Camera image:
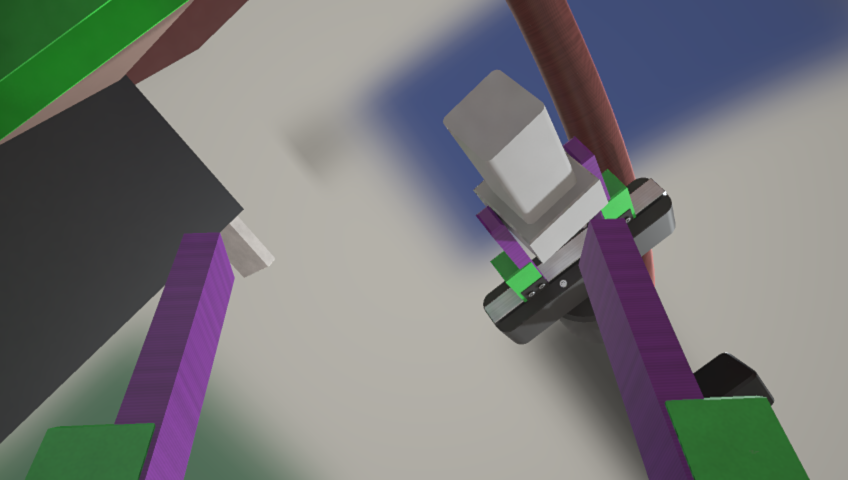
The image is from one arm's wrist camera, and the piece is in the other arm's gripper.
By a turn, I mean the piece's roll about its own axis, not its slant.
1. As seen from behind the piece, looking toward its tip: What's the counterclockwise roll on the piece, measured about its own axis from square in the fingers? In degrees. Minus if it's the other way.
-6
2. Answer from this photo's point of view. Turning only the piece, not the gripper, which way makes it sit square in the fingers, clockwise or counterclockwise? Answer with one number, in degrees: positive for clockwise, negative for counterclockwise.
6
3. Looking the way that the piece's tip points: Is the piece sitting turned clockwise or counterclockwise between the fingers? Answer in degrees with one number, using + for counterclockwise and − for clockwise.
-6
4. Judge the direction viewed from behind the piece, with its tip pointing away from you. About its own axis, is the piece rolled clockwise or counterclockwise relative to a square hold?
clockwise
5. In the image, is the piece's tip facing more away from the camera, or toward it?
toward
